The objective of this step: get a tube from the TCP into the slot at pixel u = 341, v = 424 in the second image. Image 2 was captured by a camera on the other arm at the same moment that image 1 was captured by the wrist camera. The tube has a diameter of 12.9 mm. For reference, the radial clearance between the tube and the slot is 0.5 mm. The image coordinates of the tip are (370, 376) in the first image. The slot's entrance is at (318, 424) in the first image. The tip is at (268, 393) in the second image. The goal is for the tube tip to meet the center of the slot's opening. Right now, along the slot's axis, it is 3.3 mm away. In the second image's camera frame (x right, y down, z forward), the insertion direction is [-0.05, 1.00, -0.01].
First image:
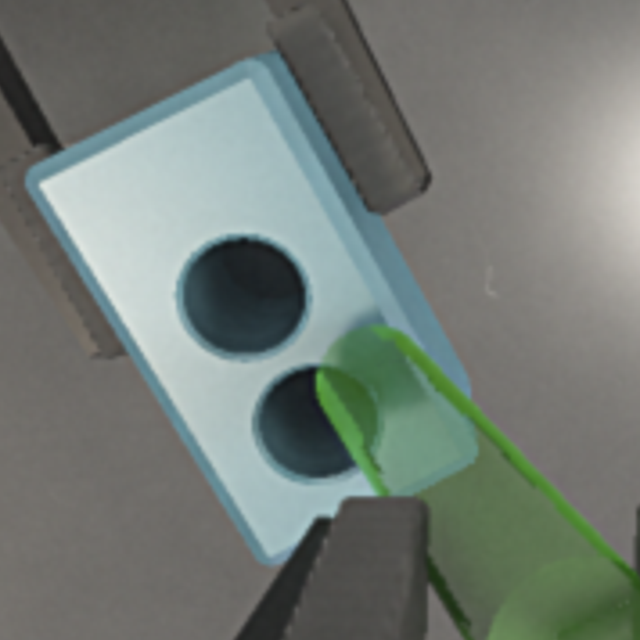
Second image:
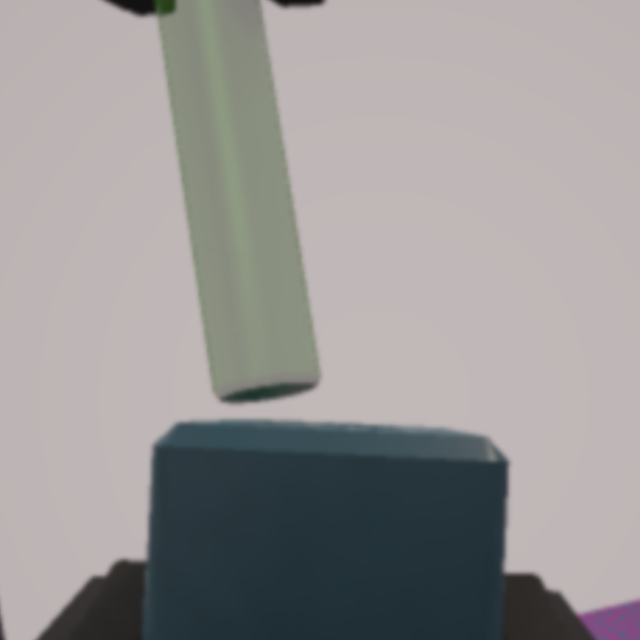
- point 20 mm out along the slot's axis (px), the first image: (304, 483)
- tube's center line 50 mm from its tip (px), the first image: (497, 541)
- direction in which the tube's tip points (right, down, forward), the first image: [-0.38, -0.21, 0.90]
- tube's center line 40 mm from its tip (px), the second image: (219, 76)
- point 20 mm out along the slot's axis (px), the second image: (349, 259)
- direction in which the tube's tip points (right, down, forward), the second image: [0.17, 0.98, -0.13]
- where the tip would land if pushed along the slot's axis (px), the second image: (267, 420)
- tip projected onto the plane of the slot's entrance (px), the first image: (371, 369)

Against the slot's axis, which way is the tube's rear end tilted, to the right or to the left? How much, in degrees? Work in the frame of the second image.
left, 12°

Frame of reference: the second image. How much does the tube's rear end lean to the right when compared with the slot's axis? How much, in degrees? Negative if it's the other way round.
-12

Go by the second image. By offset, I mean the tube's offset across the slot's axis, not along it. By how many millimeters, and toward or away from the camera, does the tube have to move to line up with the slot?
2.5 mm away from the camera.

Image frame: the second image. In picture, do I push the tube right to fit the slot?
Yes

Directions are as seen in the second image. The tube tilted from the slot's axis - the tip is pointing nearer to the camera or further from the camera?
nearer
